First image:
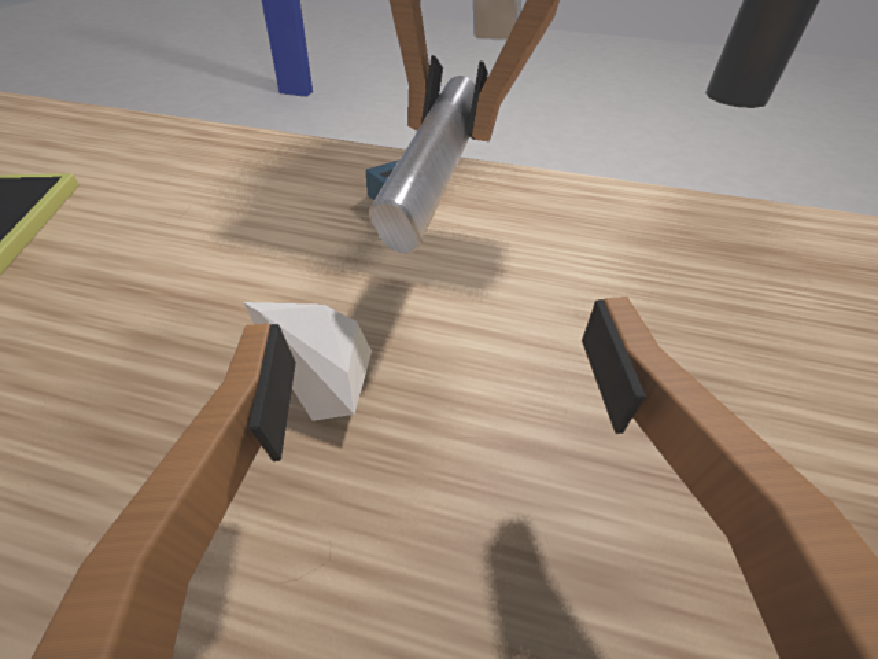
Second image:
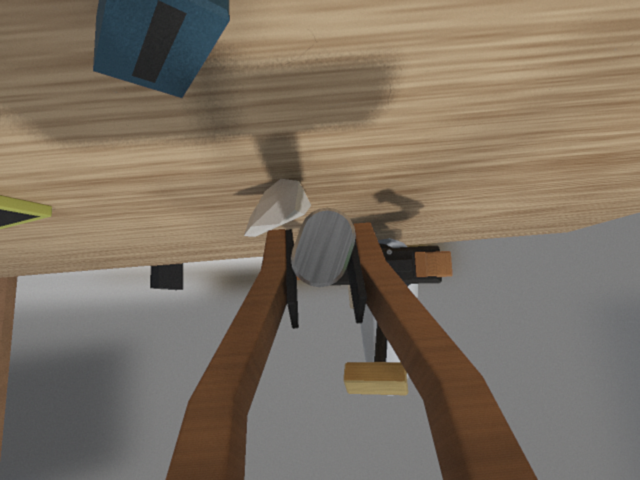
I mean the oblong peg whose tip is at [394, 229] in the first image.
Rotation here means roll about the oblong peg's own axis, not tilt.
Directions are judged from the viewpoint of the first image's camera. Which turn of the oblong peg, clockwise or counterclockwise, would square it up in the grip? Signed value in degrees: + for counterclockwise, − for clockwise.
-23
